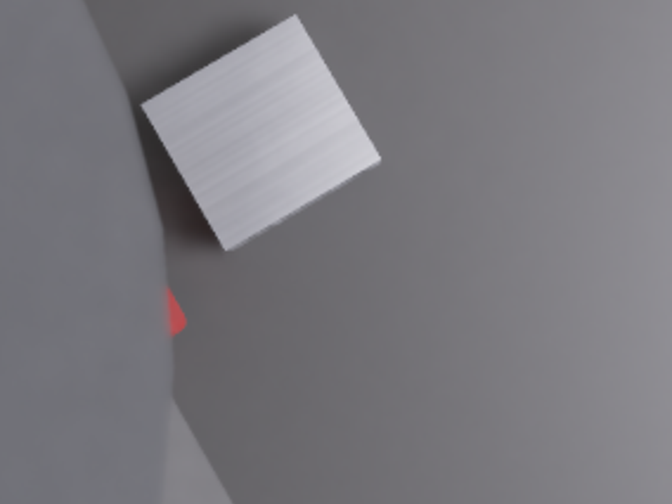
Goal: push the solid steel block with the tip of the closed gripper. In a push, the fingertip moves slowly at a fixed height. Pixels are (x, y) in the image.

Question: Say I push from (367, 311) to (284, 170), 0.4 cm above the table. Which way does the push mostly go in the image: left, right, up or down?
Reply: up

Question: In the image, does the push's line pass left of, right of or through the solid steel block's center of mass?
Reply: Through it

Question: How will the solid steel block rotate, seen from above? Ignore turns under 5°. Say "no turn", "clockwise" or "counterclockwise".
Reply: no turn
